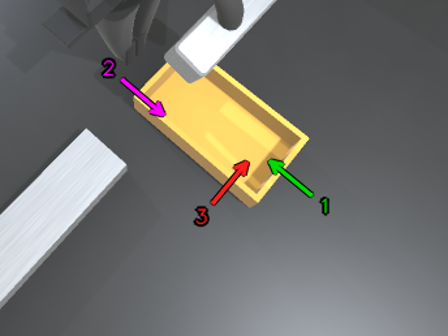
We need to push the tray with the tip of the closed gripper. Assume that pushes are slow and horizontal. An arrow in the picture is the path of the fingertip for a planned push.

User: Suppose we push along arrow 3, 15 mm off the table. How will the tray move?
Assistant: It slides, and turns counterclockwise by about 25° (seen from above).
